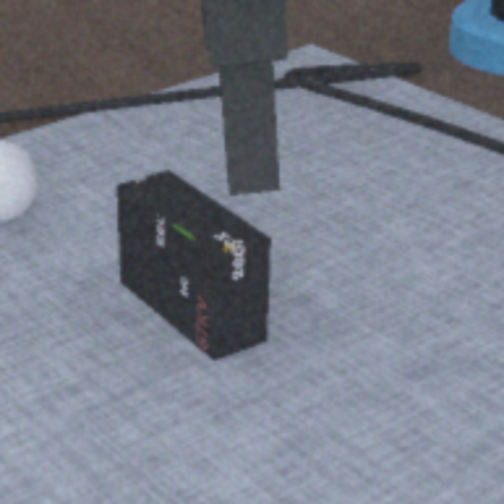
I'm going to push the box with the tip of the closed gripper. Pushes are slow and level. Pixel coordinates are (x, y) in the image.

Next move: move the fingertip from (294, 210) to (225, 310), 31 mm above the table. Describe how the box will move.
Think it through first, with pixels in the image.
In the image, it goes mostly down.
The center of mass is at (190, 261). Projected to the push's height, it's at (190, 244).
The push's line passes right of the center of mass.
Pushing down, right of the center of mass, turns it clockwise.
Answer: It slides, and turns clockwise by about 35° (seen from above).
